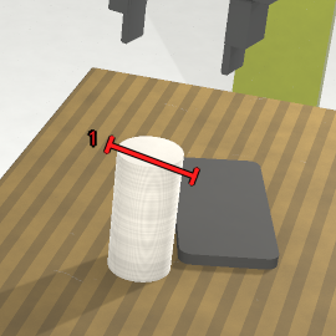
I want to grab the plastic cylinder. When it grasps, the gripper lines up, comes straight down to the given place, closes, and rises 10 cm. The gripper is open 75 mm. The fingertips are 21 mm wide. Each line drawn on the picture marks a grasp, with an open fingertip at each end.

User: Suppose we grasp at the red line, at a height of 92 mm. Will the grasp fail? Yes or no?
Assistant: No
